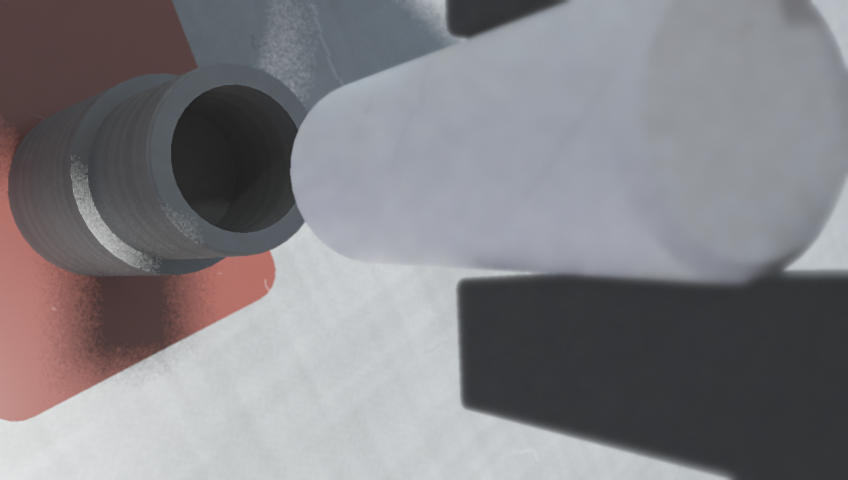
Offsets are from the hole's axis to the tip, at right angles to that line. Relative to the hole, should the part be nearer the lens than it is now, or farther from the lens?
Farther
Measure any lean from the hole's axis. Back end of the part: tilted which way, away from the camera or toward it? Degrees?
Toward the camera, 11°
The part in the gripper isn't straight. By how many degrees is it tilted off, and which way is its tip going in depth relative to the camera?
11°, tip away from the camera
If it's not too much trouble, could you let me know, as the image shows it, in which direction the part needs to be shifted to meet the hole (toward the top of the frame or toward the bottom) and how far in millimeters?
Toward the top of the frame, 3.9 mm
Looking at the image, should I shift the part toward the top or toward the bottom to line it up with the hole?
Shift it toward the top of the image.
